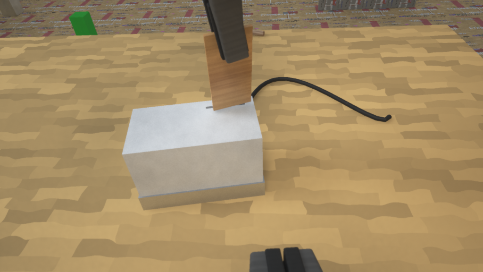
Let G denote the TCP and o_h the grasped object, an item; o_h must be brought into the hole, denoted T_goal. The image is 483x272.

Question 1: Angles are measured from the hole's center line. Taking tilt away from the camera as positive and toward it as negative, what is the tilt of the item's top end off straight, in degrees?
-15°

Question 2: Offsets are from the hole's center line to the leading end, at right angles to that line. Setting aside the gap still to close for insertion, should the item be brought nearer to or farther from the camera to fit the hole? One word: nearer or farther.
farther

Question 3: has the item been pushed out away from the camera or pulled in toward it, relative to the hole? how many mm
pulled in toward the camera, 4 mm

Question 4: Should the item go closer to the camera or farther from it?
Farther

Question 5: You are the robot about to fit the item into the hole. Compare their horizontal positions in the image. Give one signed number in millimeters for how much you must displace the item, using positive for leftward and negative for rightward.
+5 mm

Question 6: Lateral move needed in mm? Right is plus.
-5 mm

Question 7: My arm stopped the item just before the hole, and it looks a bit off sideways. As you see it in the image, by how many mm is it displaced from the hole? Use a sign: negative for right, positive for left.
-5 mm

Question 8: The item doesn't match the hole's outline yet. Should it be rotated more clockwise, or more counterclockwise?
It should be rotated more clockwise.

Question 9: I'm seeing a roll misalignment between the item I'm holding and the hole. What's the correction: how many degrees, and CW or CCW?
11° CW

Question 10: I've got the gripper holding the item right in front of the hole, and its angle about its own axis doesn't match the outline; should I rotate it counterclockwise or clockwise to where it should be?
Rotate it 11° clockwise.
